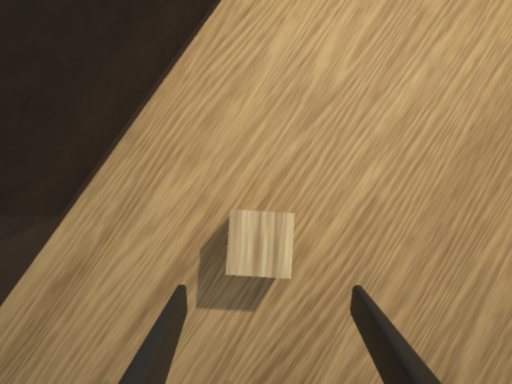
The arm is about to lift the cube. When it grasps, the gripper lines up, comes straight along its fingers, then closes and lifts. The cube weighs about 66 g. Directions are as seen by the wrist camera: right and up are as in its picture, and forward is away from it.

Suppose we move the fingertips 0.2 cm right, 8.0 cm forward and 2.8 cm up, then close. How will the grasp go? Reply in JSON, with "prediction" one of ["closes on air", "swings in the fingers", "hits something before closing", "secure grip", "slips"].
{"prediction": "secure grip"}

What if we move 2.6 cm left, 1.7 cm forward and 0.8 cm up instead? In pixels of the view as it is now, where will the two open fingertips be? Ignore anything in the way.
(146, 272) and (294, 273)

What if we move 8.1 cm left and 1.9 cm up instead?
(21, 259) and (187, 260)
